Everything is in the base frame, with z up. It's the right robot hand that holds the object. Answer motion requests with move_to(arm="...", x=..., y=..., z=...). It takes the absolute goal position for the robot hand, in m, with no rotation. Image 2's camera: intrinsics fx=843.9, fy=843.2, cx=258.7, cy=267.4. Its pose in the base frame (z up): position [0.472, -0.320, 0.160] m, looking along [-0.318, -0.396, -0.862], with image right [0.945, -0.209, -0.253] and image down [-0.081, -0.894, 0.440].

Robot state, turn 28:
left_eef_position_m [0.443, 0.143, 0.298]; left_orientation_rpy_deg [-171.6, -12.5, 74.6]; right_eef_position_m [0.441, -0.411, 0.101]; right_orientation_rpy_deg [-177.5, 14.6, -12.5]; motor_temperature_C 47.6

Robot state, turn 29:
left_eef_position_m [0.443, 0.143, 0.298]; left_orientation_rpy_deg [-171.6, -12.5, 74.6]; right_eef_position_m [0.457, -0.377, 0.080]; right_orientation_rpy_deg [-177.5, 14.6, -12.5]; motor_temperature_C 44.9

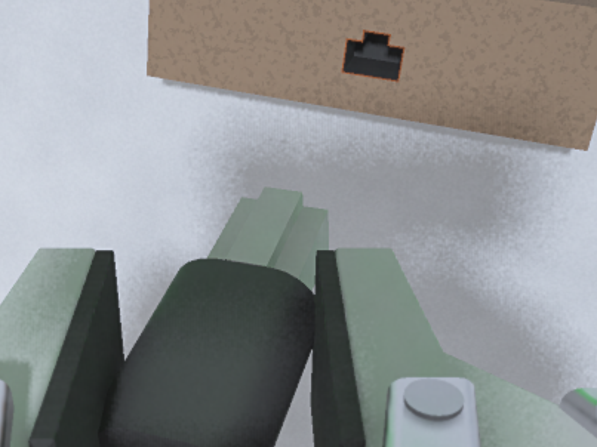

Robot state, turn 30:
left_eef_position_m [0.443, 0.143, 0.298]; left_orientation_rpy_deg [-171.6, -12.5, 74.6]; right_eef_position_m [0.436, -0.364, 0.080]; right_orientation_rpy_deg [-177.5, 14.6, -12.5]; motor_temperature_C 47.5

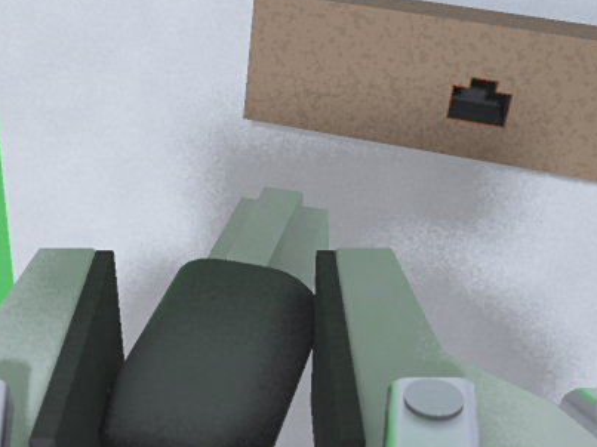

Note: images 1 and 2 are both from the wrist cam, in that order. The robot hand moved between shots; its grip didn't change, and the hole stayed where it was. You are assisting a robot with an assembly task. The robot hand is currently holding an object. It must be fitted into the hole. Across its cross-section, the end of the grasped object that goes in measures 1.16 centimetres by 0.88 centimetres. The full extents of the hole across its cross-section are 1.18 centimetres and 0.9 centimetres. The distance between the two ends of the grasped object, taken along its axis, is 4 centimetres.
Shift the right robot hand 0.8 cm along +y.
move_to(arm="right", x=0.436, y=-0.356, z=0.080)
